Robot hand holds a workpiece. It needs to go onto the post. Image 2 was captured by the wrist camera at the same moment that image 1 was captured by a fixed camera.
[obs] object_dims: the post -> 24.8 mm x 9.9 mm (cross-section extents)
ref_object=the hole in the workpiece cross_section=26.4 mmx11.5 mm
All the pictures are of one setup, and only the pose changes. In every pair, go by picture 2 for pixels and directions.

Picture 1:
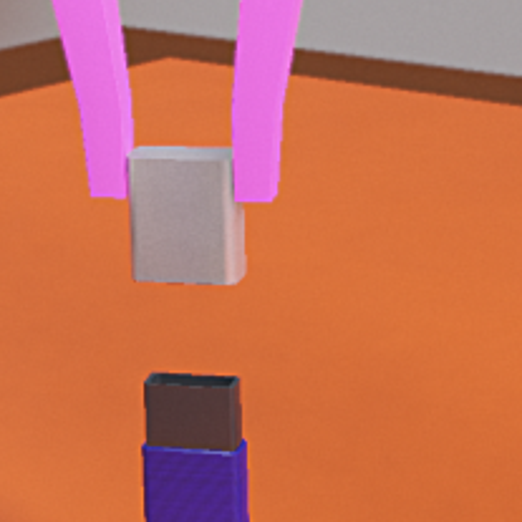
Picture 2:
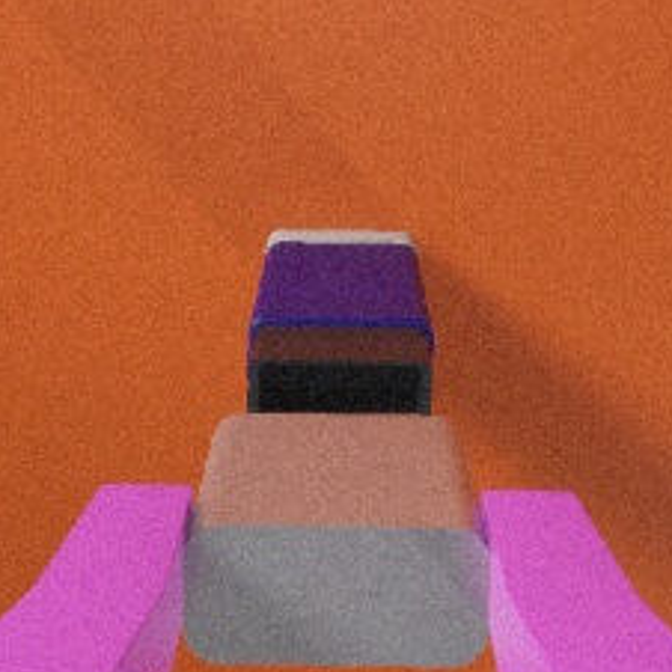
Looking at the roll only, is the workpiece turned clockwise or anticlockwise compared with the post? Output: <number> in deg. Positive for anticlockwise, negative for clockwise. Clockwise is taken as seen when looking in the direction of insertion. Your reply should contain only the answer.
0
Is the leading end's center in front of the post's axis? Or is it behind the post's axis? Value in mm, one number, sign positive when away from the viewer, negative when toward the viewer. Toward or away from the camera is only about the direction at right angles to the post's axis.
0.0
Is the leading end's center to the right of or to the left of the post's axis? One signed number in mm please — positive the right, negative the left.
0.0
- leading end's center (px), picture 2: (338, 471)
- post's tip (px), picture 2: (339, 395)
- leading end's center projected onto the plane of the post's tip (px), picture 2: (339, 395)
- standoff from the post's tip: 28.7 mm

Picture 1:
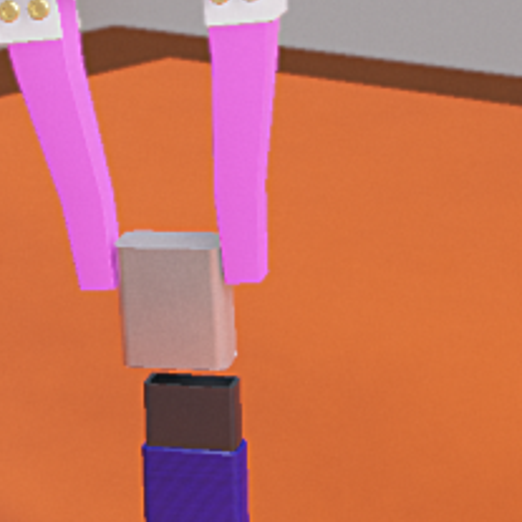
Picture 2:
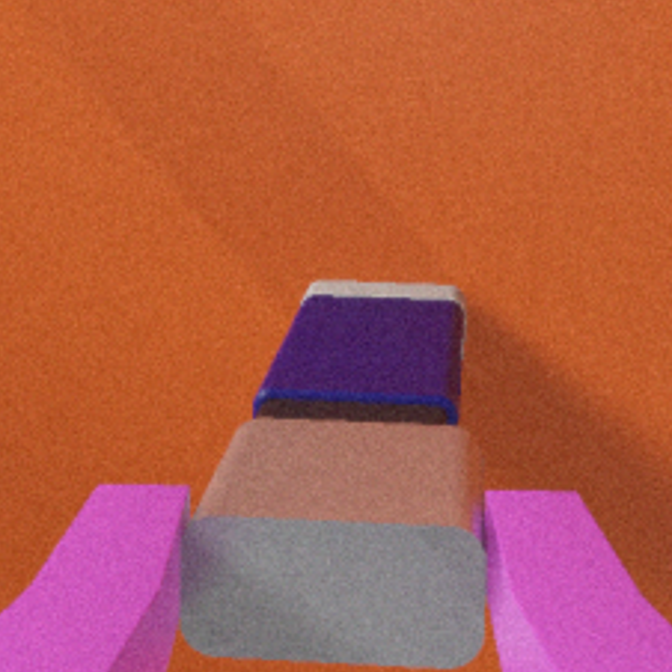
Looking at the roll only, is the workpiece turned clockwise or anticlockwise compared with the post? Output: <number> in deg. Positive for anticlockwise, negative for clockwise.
0
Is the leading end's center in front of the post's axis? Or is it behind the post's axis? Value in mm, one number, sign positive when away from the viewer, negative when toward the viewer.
-3.7
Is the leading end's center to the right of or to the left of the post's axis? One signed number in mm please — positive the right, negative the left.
1.6
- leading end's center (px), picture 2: (355, 479)
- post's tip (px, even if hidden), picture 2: (340, 485)
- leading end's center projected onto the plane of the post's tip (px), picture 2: (360, 460)
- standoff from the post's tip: 6.6 mm
